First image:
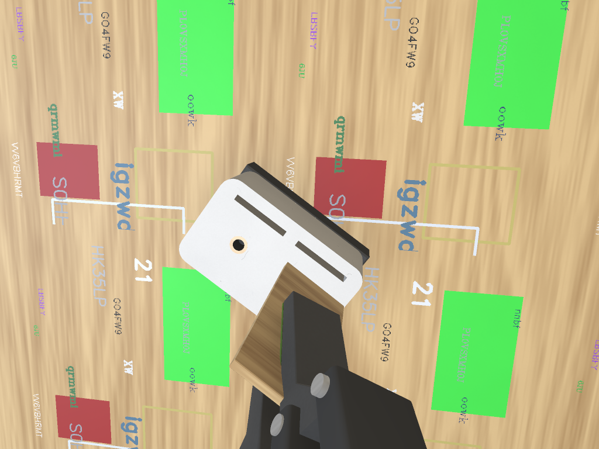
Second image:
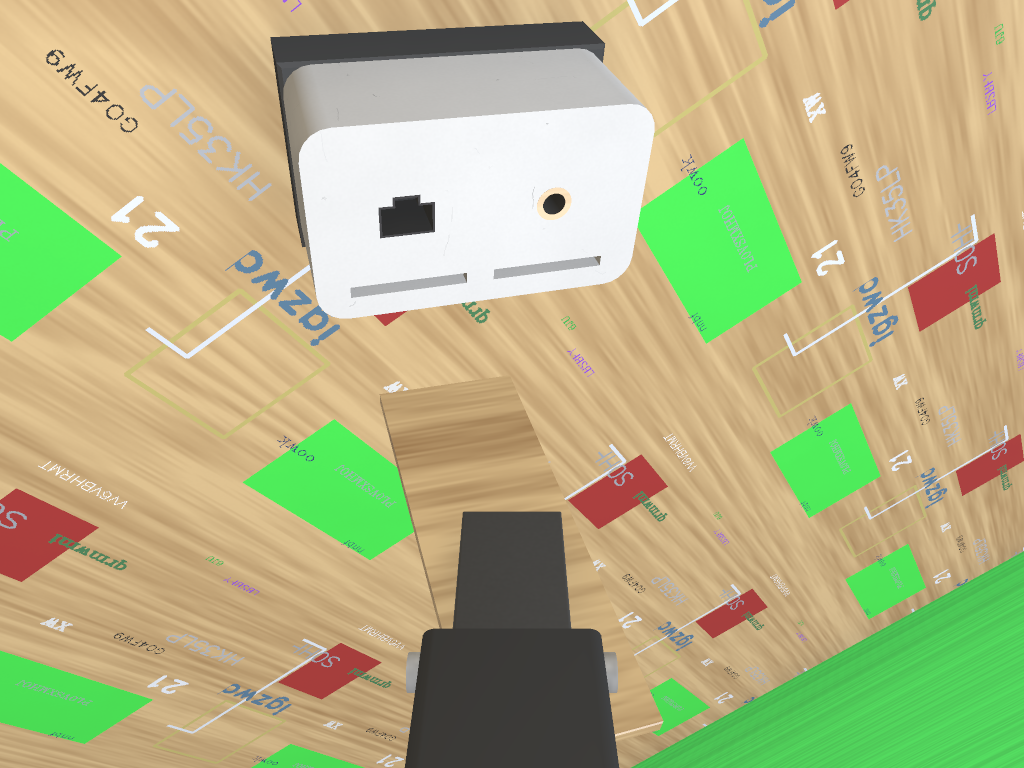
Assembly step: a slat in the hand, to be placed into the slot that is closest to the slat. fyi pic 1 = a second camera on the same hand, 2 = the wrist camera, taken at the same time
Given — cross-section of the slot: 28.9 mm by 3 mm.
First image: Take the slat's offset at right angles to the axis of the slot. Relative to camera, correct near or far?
Far

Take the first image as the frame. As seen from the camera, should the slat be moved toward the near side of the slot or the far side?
far

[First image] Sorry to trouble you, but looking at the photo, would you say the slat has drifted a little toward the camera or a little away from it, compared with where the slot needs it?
toward
